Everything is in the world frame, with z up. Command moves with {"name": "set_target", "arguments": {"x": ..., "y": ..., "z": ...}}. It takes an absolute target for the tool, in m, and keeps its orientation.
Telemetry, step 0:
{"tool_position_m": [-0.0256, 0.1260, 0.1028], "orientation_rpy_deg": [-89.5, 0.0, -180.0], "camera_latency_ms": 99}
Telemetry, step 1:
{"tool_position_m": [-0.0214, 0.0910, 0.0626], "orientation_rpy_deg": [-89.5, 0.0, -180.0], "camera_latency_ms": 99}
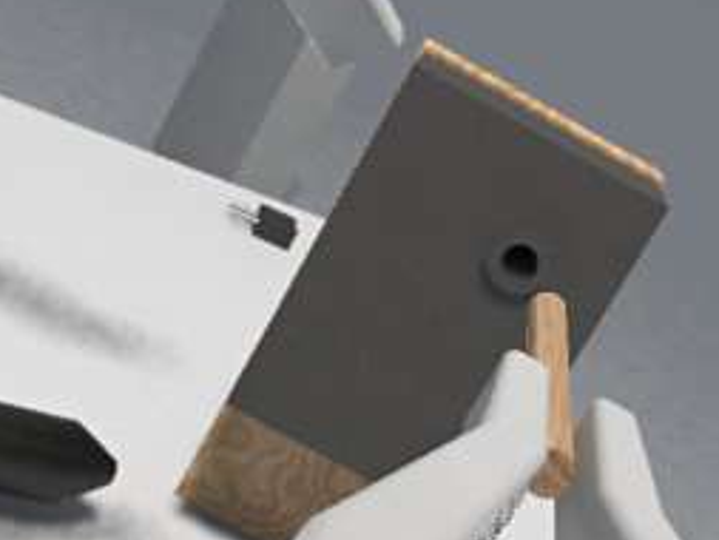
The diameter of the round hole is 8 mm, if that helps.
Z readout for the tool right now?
0.0626
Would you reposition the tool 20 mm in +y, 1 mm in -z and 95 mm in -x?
{"name": "set_target", "arguments": {"x": -0.1164, "y": 0.1110, "z": 0.0616}}
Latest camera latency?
99 ms
